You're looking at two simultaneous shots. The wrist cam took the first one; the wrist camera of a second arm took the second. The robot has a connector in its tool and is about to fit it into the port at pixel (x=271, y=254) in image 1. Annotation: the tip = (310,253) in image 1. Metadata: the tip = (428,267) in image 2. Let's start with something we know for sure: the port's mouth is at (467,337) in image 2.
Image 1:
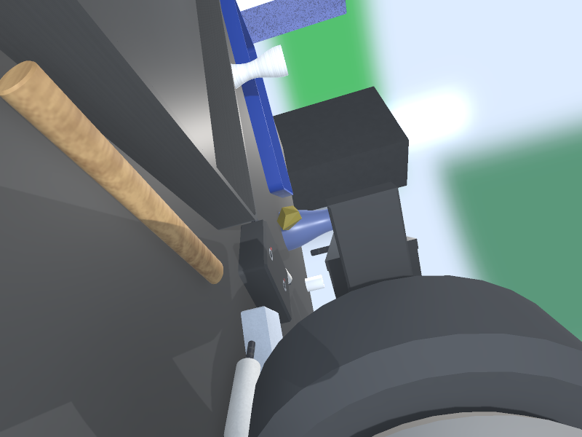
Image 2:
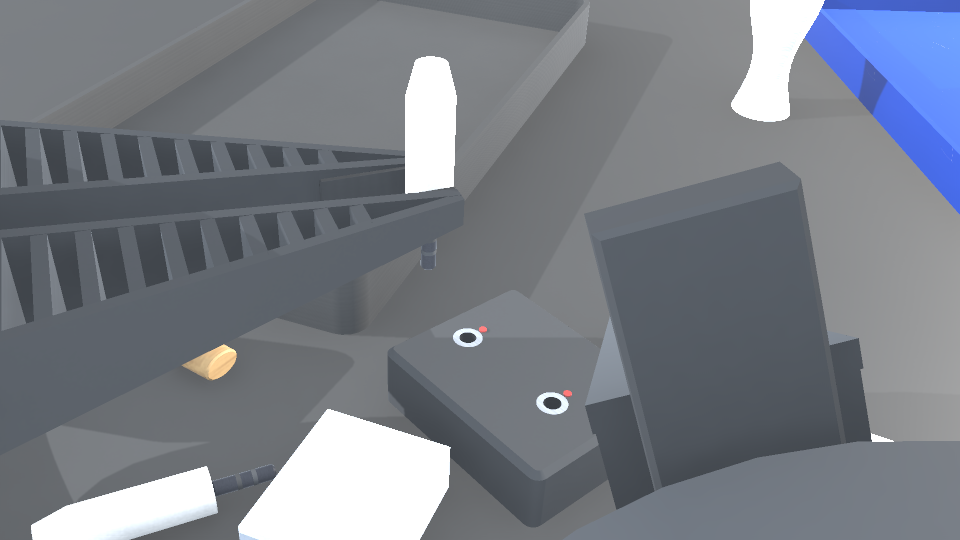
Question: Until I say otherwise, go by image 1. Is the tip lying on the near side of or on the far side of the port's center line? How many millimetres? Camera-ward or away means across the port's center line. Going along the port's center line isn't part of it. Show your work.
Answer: Image 1: tip at (310,253), port at (271,254)
Image 2: tip at (428,267), port at (467,337)
Let g be the gap along the axis, d the offset away from image 1's camera, and s the offset downward in image 1
s ≈ 5.0 mm
In image 1 it looks 21.8 mm out along the axis: 0.98 g + 0.18 d = 21.8
In image 2 it looks -9.9 mm across the axis (right is positive): 1.0 d - 0.03 s = -9.9
Solving: g = 24.0 mm, d = -9.8 mm
So: Near side, 9.8 mm

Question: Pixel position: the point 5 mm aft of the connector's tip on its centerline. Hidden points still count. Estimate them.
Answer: (319,251)

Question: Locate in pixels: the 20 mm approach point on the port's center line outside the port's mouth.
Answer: (303,246)

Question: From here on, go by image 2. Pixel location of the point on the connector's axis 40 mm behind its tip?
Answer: (430,107)

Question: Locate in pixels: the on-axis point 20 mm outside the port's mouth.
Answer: (471,271)

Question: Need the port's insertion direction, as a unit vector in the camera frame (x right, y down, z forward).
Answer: [-0.05, 0.82, 0.57]

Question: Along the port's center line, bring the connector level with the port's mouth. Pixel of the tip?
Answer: (426,347)

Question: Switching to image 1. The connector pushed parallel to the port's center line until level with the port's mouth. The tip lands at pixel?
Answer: (270,263)

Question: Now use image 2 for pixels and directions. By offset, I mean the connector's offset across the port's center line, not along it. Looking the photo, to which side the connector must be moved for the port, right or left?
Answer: Right
